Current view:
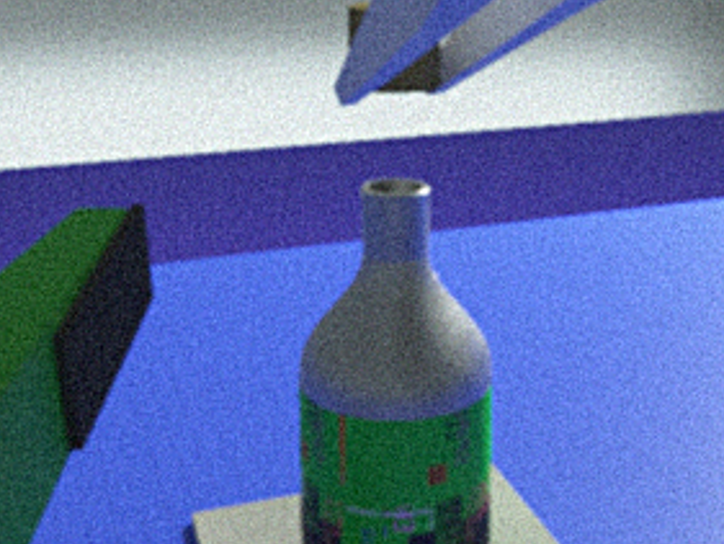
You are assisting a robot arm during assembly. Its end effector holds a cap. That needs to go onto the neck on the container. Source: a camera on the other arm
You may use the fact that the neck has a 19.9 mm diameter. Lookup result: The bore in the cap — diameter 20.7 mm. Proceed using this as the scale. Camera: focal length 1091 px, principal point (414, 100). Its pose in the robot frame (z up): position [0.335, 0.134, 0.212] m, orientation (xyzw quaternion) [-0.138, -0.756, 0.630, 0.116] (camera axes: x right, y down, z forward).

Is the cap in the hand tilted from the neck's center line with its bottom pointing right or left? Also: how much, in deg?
0°

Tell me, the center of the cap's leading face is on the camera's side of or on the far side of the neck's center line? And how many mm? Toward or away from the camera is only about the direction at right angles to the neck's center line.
Hard to tell from this view: probably between 4.0 mm to the camera's side and 9.0 mm to the far side. A closer look or another angle would help.

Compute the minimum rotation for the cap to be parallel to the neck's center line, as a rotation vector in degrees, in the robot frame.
[0, 0, 0]

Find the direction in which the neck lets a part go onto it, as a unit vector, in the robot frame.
[0.00, 0.00, -1.00]

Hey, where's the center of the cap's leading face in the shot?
(394, 86)

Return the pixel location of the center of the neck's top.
(395, 186)

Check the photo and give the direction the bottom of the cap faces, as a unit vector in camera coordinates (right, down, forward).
[0.00, 0.98, 0.18]

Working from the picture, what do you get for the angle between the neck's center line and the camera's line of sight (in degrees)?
75°

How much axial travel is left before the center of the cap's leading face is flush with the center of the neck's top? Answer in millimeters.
30.0 mm

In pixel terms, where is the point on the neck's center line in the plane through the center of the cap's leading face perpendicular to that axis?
(394, 86)

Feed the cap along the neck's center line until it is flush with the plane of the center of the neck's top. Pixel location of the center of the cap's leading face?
(394, 186)
